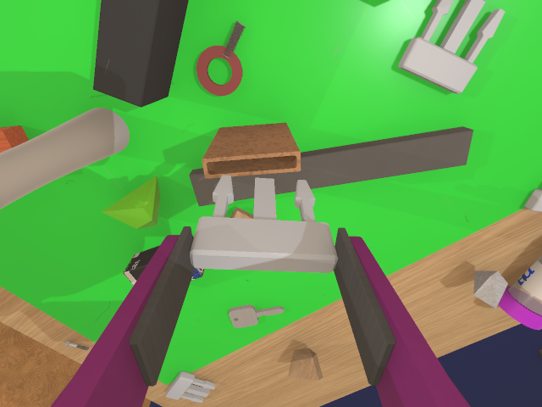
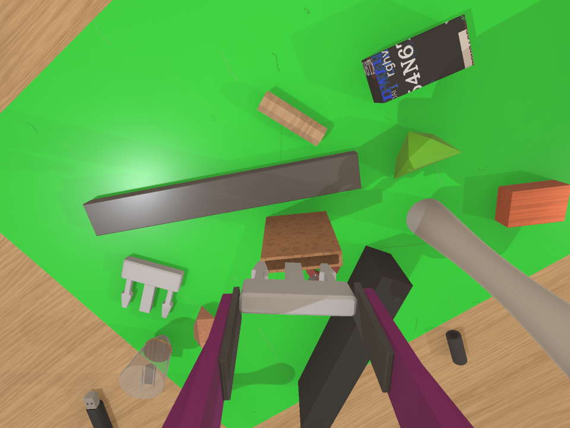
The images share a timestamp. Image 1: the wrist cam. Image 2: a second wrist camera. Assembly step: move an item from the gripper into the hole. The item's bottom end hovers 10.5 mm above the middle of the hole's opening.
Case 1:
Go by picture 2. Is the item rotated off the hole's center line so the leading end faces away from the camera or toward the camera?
Away

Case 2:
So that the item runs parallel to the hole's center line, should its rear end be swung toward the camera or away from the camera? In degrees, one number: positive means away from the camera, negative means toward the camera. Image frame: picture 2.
+10

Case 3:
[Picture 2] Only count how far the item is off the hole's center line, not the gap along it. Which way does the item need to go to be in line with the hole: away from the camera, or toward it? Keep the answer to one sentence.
It needs to go away from the camera.

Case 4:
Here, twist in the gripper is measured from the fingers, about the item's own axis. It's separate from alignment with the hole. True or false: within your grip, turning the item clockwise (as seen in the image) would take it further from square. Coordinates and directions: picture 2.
True

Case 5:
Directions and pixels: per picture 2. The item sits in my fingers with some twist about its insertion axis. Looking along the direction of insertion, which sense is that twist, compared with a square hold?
Clockwise

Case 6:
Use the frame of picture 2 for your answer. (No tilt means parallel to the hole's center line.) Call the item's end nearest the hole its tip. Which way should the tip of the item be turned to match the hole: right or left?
Right

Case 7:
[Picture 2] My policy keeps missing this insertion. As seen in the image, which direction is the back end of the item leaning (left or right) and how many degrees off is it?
Right, 2 degrees

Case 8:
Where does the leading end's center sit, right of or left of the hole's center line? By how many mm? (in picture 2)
5 mm left

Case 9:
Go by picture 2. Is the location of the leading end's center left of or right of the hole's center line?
Left

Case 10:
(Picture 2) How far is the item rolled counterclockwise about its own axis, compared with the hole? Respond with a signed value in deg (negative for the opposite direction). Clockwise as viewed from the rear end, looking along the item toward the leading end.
-8

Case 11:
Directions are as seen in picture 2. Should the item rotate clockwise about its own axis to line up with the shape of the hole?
No
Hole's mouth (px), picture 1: (252, 165)
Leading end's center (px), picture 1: (264, 182)
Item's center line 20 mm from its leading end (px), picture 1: (264, 215)
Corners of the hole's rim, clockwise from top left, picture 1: (206, 162), (296, 155), (297, 167), (208, 174)
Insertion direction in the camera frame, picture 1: [-0.05, -0.47, 0.88]
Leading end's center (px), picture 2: (292, 266)
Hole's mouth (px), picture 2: (301, 262)
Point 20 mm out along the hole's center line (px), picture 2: (304, 284)
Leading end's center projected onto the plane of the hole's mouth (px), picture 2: (292, 256)
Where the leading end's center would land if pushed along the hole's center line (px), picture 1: (263, 172)
